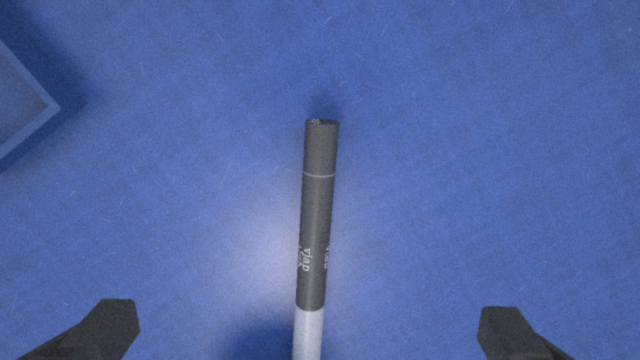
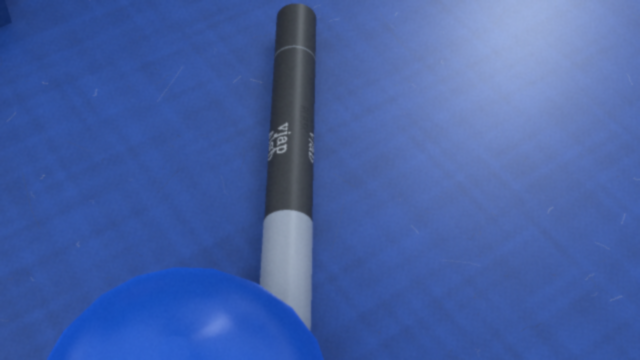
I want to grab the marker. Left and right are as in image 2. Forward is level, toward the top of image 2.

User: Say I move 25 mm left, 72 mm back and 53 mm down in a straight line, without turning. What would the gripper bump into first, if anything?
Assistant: Nothing
